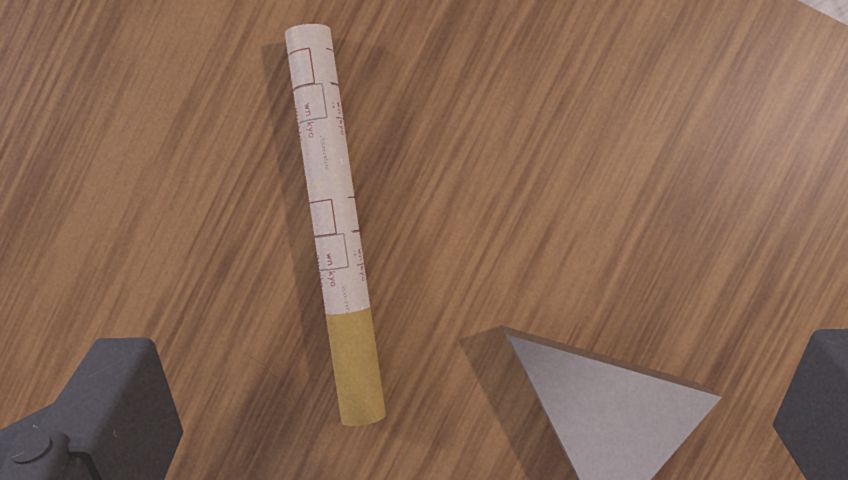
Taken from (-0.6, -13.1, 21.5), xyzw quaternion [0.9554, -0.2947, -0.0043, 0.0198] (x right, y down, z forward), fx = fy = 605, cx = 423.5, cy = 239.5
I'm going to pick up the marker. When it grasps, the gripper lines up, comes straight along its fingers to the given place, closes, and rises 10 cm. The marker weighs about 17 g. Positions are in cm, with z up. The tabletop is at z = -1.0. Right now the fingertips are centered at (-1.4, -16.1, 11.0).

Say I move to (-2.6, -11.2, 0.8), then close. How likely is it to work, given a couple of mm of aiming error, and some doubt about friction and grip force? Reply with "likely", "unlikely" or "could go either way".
could go either way
